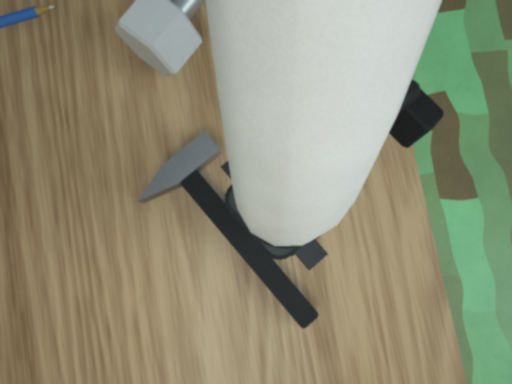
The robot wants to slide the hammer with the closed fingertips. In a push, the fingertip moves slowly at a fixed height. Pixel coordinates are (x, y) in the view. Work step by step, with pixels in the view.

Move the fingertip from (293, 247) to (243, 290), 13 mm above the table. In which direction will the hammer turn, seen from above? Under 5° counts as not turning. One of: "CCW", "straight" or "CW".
Center of mass: (191, 175)
Looking along the push, its line passes 112 mm left of the center of mass.
Pushing on the left turns it clockwise.
Answer: CW
